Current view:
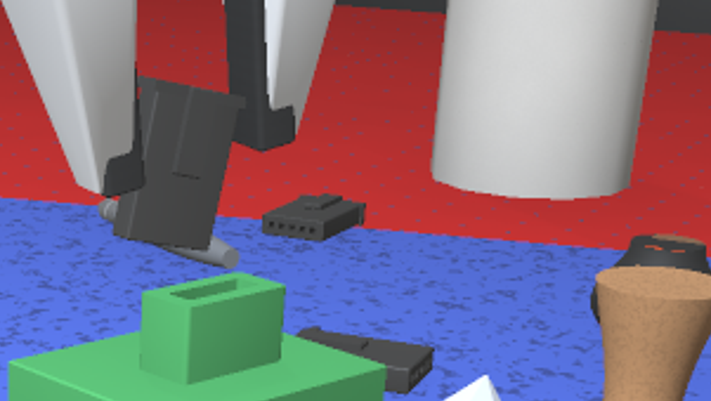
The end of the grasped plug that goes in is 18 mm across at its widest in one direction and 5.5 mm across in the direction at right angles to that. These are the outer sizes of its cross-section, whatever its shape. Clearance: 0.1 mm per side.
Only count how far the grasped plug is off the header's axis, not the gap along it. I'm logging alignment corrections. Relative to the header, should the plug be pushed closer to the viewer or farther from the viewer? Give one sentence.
It should be pushed farther from the viewer.
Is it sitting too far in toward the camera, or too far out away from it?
Too far in toward the camera
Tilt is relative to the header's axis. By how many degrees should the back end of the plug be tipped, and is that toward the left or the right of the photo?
10°, toward the left.
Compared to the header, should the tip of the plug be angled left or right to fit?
Right.
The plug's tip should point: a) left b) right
b
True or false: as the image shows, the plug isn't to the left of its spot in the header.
False
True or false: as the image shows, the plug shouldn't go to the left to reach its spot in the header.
True
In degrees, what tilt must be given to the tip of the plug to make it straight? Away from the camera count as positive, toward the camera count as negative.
+9°
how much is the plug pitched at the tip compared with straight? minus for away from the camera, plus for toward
+9°
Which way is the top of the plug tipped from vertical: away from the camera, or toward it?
away
